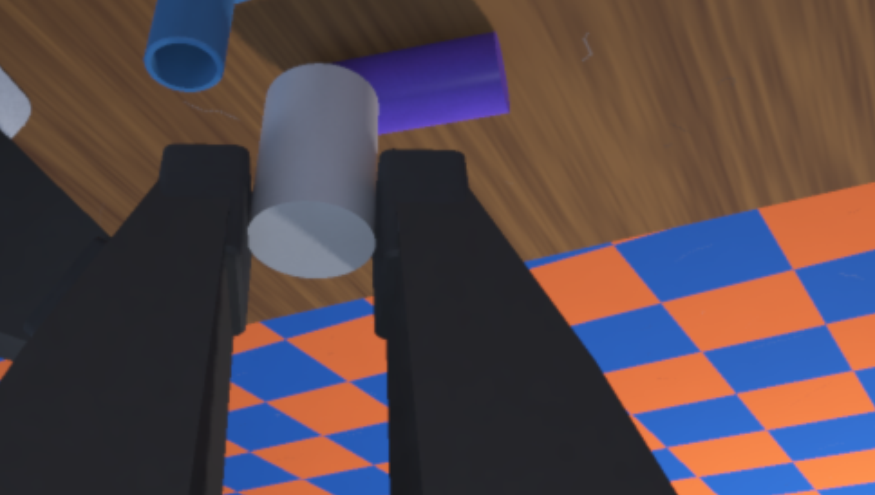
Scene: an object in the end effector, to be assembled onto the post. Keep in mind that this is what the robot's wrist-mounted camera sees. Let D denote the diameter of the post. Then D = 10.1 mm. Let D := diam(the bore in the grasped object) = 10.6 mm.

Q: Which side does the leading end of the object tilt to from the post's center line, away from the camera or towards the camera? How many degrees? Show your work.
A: Leading end at (322, 103)
20 mm back along its center line: (311, 227)
If it were straight, that would be at (314, 234)
The difference has a component of 6.5 px towards the camera
At about 4.84 px/mm, that's 6.5 / 4.84 = 1.3 mm
Its rear end leans asin(1.3 / 20) = 4° that way, so its leading end points away from the camera
Final answer: Away, 4°
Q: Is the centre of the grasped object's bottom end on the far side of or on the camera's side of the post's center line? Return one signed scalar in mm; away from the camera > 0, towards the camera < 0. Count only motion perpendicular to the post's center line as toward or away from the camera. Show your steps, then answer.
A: Leading end at (322, 103), post at (183, 66)
Gap along the axis ≈ 0.6 mm
Pushed straight on, it lands at (322, 99)
Its miss has a component of 15.8 px away from the camera
Scale that way ≈ 5.23 px/mm
Offset = 15.8 / 5.23 = 3.0 mm
Final answer: 3.0
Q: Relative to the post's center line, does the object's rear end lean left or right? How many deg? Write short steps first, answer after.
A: Leading end at (322, 103)
20 mm back along its center line: (311, 227)
If it were straight, that would be at (314, 234)
The difference has a component of 4.2 px left
At about 8.71 px/mm, that's 4.2 / 8.71 = 0.5 mm
Its rear end leans asin(0.5 / 20) = 1° that way, so its leading end points right
Final answer: Left, 1°
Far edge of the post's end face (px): (183, 92)
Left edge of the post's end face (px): (143, 61)
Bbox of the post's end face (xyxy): [143, 38, 223, 92]
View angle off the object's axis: 45°
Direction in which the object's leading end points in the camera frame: [0.06, -0.72, 0.69]
